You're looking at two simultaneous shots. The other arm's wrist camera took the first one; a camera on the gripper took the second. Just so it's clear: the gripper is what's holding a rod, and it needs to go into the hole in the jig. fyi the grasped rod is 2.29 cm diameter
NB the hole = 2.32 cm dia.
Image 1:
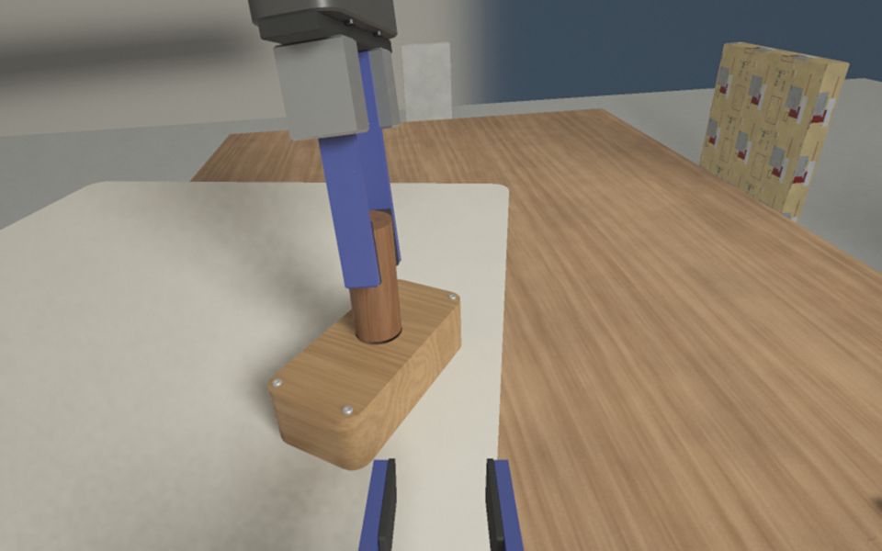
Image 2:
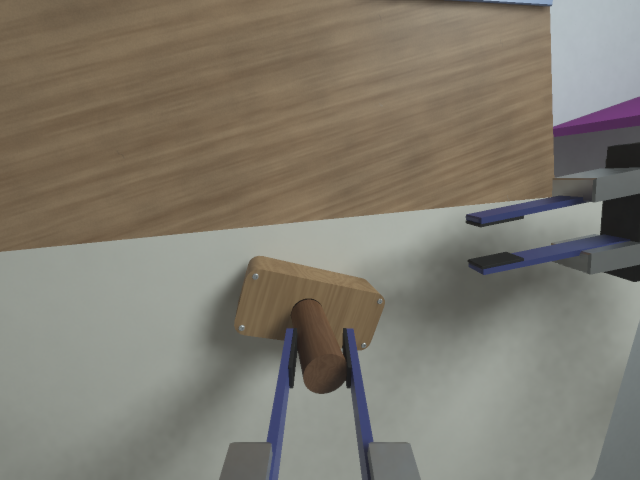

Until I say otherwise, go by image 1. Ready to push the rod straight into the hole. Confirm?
Yes. It's lined up and straight, so guide it straight in.
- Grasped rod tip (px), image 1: (378, 327)
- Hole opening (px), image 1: (378, 330)
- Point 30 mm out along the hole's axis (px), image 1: (372, 277)
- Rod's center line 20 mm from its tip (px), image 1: (374, 292)
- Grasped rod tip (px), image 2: (307, 314)
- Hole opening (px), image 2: (307, 313)
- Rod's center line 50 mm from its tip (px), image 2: (323, 364)
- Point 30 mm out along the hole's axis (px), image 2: (315, 339)
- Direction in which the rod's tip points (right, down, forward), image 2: [-0.21, -0.24, 0.95]
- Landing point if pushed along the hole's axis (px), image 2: (307, 313)
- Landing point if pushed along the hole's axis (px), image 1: (378, 330)
